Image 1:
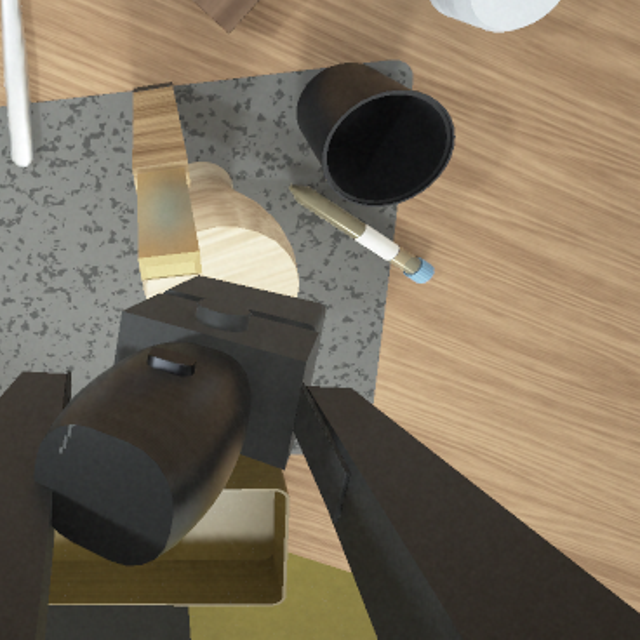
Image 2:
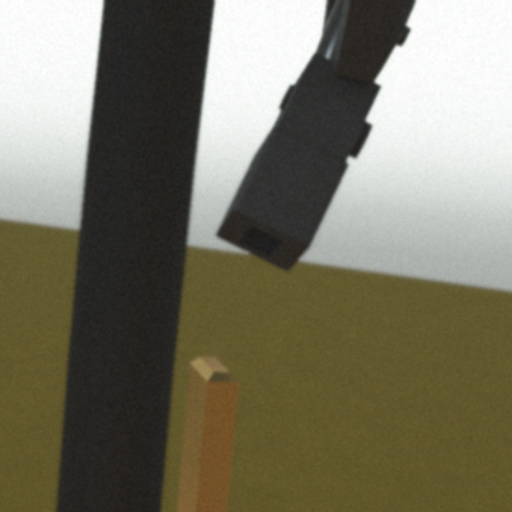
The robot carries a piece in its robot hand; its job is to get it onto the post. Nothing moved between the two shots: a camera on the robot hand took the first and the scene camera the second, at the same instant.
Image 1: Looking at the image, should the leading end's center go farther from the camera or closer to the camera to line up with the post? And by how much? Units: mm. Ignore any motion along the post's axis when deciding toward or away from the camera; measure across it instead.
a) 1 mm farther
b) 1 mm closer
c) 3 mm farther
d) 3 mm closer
c
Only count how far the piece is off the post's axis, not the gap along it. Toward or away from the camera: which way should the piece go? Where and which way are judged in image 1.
Away from the camera
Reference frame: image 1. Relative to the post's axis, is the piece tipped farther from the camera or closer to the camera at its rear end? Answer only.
Closer
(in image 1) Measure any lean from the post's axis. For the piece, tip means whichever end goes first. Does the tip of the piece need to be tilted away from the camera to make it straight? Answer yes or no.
no
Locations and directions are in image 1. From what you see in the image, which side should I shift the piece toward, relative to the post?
The left
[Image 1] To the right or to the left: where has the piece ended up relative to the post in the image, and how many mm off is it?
To the right, 17 mm
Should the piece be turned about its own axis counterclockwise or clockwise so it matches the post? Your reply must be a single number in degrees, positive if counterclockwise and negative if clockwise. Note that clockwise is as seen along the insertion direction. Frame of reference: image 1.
12.6
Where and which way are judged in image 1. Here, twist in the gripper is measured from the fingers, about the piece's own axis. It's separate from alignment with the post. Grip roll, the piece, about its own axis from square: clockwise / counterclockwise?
Clockwise
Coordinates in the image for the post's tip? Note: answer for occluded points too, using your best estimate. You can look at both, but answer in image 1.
(170,269)
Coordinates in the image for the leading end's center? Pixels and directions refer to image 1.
(250,330)
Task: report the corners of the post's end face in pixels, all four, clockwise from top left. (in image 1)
(145,267), (194,261), (195,272), (147,278)
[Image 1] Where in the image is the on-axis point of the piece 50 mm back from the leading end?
(182,403)
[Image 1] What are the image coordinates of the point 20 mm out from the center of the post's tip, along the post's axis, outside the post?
(174,313)
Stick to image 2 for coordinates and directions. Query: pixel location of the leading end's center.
(261,241)
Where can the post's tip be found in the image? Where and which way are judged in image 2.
(214,364)
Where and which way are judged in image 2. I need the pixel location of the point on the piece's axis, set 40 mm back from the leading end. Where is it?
(333,91)
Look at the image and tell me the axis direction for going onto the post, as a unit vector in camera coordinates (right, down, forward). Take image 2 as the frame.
[-0.06, 0.96, 0.29]
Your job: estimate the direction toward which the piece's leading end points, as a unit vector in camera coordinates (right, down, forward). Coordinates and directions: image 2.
[-0.44, 0.89, -0.13]
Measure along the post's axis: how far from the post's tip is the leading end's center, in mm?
34 mm
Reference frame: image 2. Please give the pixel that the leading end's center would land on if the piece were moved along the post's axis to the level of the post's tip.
(247,383)
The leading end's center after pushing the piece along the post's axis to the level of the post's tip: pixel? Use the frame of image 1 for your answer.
(228,251)
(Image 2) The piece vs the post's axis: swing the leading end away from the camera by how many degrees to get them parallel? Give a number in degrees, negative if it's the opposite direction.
26.9
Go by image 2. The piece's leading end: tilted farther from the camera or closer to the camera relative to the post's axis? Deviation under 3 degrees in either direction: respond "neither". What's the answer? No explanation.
Closer
